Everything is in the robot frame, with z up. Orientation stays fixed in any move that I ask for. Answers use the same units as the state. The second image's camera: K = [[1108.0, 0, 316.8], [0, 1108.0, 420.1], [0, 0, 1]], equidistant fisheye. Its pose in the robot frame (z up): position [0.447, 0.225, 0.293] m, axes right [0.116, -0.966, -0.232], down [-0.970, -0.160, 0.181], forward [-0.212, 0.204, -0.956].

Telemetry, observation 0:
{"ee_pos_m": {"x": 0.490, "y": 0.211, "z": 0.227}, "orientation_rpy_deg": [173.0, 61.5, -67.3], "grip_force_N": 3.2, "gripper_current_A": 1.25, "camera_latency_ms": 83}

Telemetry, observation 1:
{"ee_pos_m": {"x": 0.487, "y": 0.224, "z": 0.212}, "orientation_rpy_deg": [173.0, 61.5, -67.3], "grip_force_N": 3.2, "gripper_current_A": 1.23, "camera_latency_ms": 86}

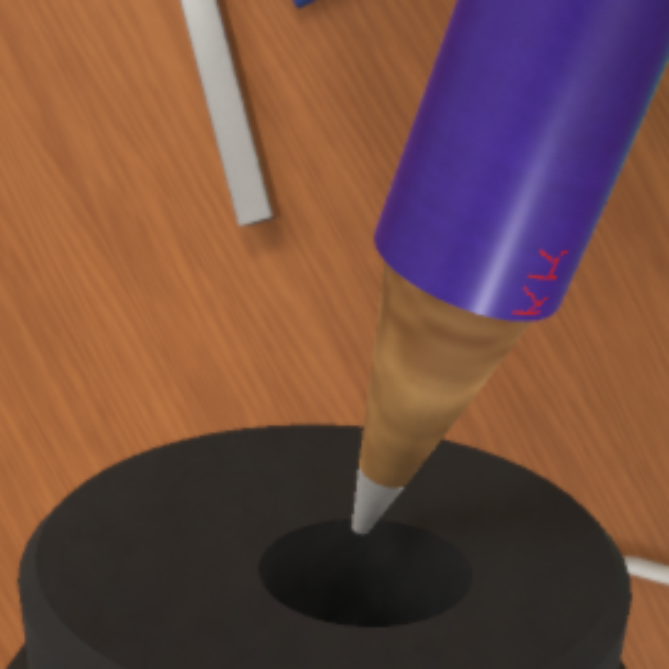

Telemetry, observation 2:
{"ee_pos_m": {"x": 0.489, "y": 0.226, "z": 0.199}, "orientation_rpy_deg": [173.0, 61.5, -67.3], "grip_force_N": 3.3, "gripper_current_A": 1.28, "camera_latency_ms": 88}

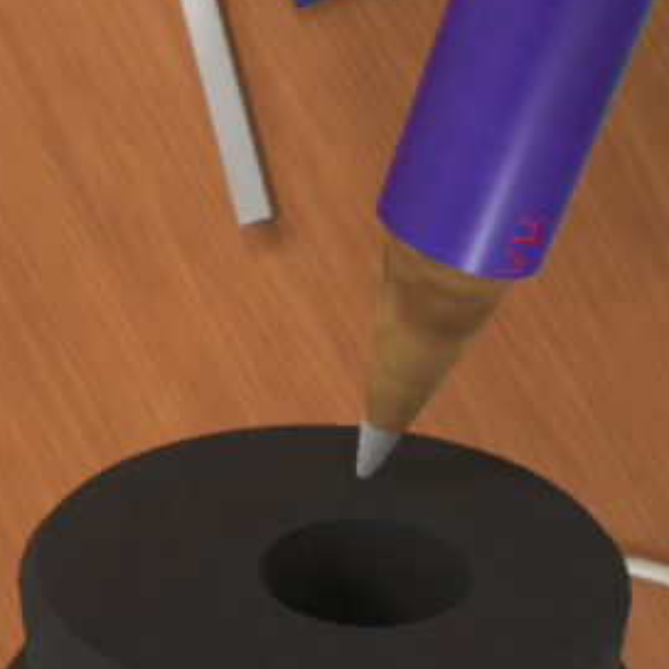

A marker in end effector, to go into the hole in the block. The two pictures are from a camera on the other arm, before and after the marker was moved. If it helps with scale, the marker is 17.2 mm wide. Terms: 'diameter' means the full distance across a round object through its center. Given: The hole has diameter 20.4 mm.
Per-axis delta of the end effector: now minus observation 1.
{"x": 0.002, "y": 0.002, "z": -0.013}
